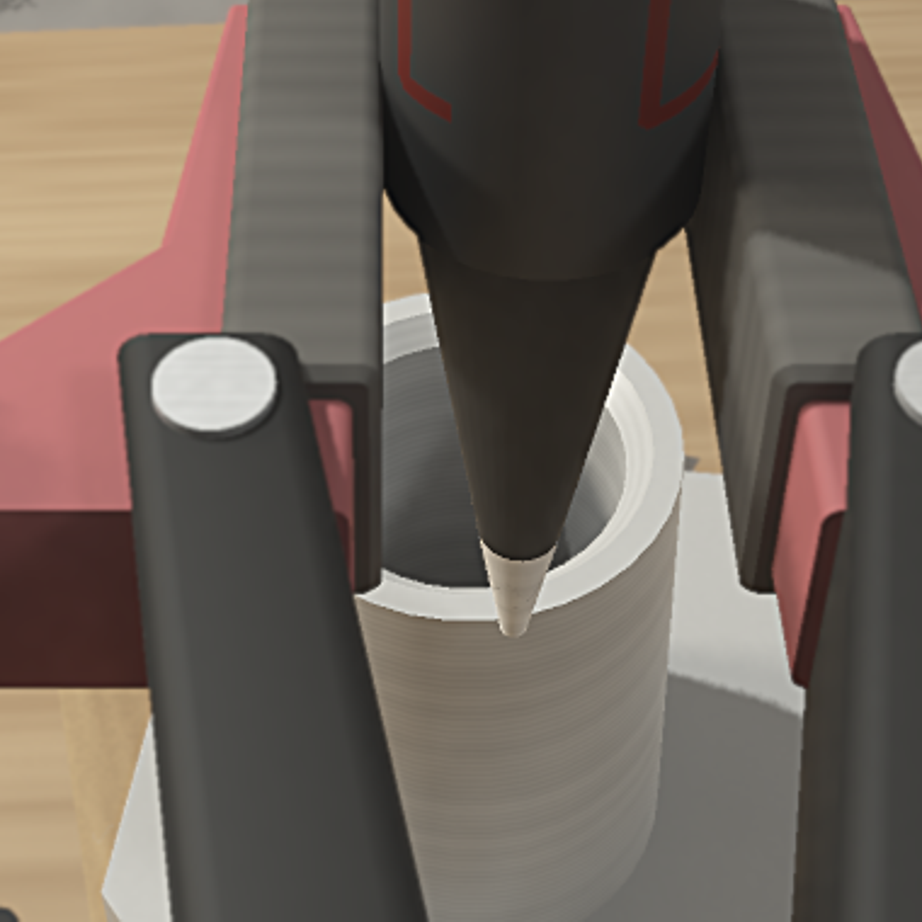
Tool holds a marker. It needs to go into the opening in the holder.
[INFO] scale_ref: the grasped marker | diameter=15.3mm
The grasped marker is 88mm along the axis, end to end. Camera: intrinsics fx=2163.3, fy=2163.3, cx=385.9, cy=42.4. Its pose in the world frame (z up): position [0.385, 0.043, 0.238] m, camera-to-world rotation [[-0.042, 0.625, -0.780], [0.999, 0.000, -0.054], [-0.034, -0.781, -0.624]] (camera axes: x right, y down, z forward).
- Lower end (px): [513, 626]
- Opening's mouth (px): [468, 442]
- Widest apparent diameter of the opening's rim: 317 px
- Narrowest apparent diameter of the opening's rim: 243 px
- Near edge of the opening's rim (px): [467, 571]
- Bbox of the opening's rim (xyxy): [310, 328, 626, 570]
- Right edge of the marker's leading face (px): [526, 626]
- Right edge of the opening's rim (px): [627, 442]
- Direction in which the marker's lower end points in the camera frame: [0.00, 0.78, 0.62]
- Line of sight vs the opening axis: 40.9°
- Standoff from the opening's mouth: 2.1 mm
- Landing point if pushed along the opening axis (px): [513, 648]
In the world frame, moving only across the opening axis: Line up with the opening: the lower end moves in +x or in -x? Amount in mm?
15.7 mm -x
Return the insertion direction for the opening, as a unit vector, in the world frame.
[0.00, 0.00, -1.00]
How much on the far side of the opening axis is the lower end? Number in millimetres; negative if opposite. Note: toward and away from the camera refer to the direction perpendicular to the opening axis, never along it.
-15.7
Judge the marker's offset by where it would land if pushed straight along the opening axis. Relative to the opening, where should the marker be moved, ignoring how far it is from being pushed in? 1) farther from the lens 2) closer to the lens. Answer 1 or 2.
1
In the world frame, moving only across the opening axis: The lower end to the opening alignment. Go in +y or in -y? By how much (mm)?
2.8 mm -y
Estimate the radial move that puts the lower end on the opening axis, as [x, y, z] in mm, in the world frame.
[-15.7, -2.8, 0.0]
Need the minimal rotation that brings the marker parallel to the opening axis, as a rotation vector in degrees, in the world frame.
[2, 0, 0]
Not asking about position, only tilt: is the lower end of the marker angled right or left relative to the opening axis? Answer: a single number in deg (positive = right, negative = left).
-1.9
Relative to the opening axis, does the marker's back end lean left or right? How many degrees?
1.9° right
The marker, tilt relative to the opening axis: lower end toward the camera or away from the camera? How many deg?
0.1° toward
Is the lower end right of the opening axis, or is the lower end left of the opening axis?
Right
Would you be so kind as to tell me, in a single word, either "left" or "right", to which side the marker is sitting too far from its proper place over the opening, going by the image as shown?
right
